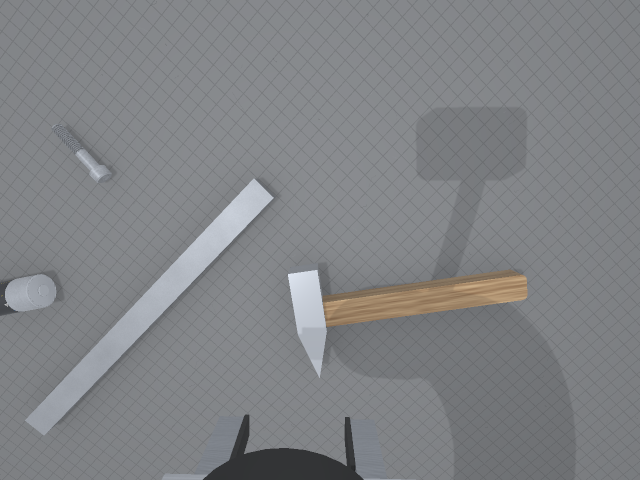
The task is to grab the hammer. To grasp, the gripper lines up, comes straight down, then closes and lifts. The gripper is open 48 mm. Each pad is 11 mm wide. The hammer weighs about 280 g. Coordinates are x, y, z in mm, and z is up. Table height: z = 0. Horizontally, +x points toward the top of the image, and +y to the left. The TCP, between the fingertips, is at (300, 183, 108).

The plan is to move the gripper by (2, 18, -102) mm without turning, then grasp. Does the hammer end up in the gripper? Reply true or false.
false

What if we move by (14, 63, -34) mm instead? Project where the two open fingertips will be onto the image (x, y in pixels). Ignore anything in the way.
(155, 362) and (235, 364)

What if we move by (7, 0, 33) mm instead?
(231, 467) and (350, 470)

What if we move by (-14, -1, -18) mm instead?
(259, 424) and (344, 426)

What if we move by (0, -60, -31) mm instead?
(361, 388) and (442, 390)

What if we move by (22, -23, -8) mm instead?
(295, 376) and (388, 378)

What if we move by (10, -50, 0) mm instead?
(348, 405) and (444, 408)

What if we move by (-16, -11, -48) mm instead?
(283, 394) and (356, 396)

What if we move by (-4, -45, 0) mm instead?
(339, 431) and (434, 434)
